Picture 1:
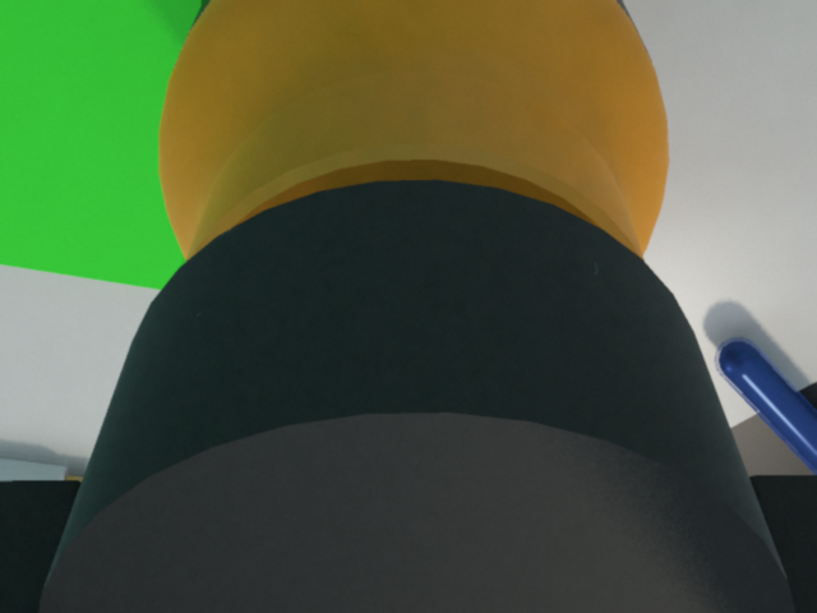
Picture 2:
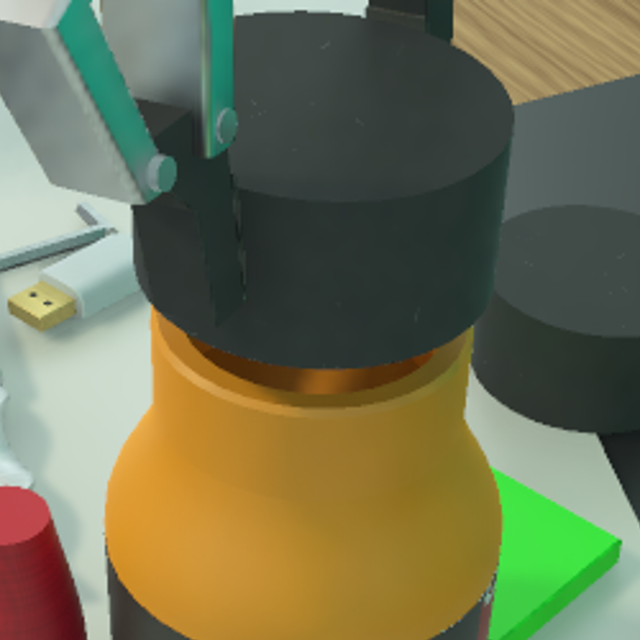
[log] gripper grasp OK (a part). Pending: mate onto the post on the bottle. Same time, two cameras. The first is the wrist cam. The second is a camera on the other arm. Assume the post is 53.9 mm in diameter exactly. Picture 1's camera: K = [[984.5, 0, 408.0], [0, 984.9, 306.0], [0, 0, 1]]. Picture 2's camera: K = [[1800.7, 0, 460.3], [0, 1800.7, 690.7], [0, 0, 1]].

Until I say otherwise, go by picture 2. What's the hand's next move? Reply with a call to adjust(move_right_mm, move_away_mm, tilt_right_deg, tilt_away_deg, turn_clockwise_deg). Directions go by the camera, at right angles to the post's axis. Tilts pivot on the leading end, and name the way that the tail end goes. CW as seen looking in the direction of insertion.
adjust(-0.1, -0.2, 0, 0, 0)
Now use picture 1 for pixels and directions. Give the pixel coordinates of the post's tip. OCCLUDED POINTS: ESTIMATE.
[415, 368]
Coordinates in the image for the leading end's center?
[414, 429]
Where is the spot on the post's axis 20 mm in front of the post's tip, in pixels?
[416, 507]
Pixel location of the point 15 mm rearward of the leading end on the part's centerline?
[415, 546]
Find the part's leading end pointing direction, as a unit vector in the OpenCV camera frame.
[0.00, -0.60, 0.80]
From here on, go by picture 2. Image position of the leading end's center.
[316, 264]
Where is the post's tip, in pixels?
[313, 314]
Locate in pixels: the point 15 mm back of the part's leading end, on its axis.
[319, 181]
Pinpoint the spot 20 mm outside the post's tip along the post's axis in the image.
[318, 207]
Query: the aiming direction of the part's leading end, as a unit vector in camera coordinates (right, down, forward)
[-0.09, 0.70, 0.71]
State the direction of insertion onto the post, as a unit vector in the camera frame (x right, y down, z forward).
[-0.09, 0.70, 0.71]
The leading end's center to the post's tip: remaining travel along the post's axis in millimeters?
9.6 mm
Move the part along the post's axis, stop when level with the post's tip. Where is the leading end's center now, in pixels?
[314, 313]
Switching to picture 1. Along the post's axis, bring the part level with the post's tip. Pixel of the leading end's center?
[413, 368]
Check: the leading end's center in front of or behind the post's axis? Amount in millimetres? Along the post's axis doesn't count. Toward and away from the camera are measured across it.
0.0 mm
